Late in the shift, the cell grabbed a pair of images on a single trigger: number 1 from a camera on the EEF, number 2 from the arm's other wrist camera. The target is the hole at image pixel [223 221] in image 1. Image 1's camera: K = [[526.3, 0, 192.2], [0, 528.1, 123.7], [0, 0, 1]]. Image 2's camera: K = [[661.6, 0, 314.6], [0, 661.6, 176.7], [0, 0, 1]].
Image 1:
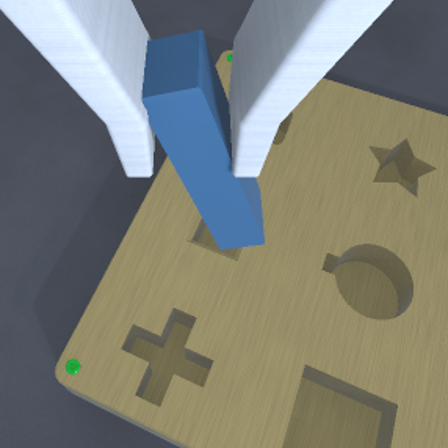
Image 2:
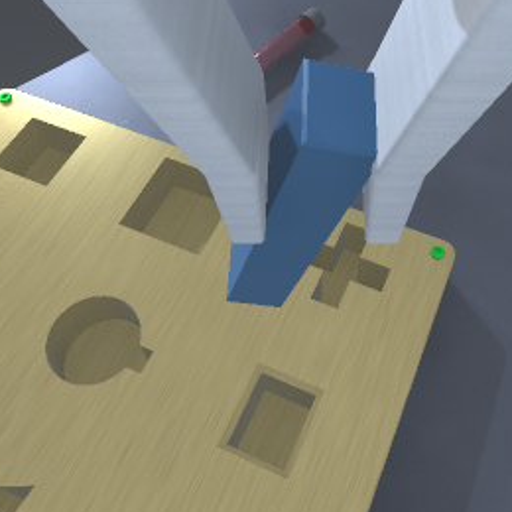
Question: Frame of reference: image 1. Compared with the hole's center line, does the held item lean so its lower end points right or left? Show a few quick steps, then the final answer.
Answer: Lower end at [241, 220]
50 mm back along its center line: [190, 106]
If it were straight, that would be at [259, 112]
The difference has a component of 70.1 px left
At about 4.9 px/mm, that's 70.1 / 4.9 = 14.3 mm
Its top leans asin(14.3 / 50) = 17° that way, so its lower end points right
So: right

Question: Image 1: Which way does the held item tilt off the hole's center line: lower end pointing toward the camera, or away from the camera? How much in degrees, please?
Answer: 1° toward

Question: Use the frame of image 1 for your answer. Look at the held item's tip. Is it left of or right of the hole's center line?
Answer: right

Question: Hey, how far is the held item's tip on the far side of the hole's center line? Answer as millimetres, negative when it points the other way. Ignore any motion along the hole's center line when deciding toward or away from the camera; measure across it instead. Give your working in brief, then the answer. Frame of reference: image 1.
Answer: Image 1: lower end at [241, 220], hole at [223, 221]
Image 2: lower end at [255, 271], hole at [272, 417]
Let g be the gap along the axis, d the offset away from image 1's camera, and s the offset to the right in image 1
s ≈ 5.6 mm
In image 1 it looks 0.9 mm out along the axis: 0.43 g + 0.9 d - 0.03 s = 0.9
In image 2 it looks 31.6 mm out along the axis: 0.28 g - 0.89 d + 0.36 s = 31.6
Solving: g = 43.4 mm, d = -19.6 mm
So: -19.6

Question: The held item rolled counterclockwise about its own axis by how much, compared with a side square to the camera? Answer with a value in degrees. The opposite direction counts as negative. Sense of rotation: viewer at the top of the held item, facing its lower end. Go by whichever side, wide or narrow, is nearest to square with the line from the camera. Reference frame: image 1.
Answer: -19

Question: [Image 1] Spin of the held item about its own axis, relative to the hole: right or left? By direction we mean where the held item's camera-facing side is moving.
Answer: right
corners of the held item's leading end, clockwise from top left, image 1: [221, 199], [258, 194], [262, 243], [223, 248]
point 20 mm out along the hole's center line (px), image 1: [226, 196]
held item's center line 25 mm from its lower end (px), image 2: [281, 220]
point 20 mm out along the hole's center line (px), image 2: [267, 393]
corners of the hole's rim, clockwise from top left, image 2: [261, 370], [316, 393], [284, 469], [226, 442]
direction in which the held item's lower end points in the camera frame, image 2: [-0.28, 0.51, 0.81]
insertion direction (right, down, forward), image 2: [0.00, 0.58, 0.81]
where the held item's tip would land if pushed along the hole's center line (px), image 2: [266, 344]
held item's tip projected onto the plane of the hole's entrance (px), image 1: [231, 275]

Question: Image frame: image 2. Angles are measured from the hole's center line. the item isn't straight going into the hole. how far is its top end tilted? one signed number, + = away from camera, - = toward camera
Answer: -7°
